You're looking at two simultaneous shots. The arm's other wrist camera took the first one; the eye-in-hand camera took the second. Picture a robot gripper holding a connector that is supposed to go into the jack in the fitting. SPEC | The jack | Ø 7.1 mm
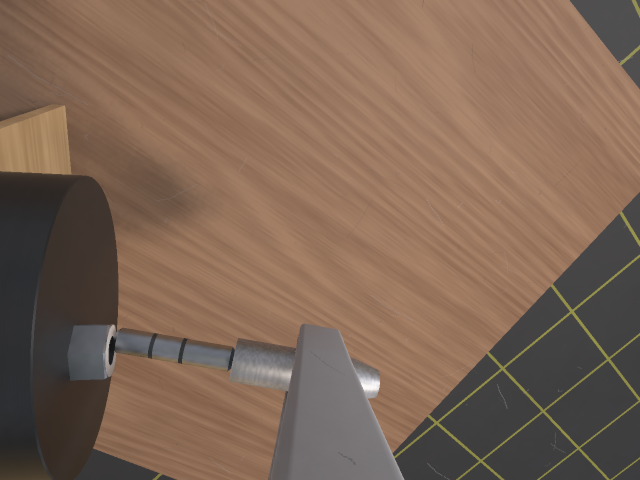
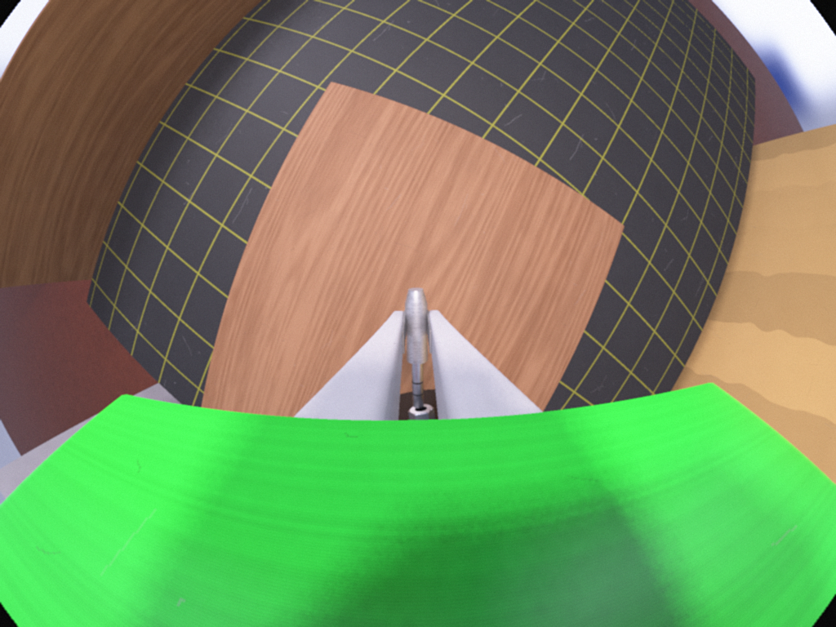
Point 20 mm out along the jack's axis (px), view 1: (194, 348)
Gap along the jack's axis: 0.6 mm
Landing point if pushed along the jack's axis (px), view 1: (113, 339)
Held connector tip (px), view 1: (115, 339)
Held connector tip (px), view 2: (418, 406)
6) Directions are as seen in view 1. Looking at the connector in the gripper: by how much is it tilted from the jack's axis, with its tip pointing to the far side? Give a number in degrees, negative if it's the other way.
+5
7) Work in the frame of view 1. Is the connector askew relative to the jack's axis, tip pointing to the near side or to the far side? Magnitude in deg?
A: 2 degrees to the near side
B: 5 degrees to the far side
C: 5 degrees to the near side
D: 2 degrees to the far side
B
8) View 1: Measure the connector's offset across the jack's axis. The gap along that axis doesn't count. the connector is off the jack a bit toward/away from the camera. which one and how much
away, 1.6 mm
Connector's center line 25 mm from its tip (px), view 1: (214, 356)
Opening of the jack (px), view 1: (111, 350)
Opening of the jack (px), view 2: (420, 408)
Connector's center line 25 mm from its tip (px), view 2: (417, 368)
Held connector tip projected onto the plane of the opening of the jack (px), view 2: (418, 407)
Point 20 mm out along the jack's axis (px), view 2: (415, 376)
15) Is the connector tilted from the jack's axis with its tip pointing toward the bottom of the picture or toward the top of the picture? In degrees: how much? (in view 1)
11 degrees up
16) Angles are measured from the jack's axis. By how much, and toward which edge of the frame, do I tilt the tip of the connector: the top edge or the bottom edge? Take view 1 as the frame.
11° toward the bottom edge
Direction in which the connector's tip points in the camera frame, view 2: [0.02, 0.95, 0.30]
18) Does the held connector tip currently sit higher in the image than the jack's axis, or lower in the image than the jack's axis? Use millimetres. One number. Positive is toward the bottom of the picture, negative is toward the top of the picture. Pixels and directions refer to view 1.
-2.7
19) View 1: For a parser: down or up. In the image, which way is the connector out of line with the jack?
up
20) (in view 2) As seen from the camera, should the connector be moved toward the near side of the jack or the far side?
near
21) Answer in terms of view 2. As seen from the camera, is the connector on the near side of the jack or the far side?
far
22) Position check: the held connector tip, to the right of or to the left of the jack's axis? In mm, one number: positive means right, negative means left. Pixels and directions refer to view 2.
-1.3
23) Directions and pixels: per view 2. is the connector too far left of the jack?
yes
